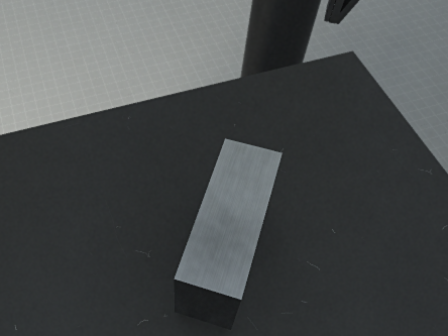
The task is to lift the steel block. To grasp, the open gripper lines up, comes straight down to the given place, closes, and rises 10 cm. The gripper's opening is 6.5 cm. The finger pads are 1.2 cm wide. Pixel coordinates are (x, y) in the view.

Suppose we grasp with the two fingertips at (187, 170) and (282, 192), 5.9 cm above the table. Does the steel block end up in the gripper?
No
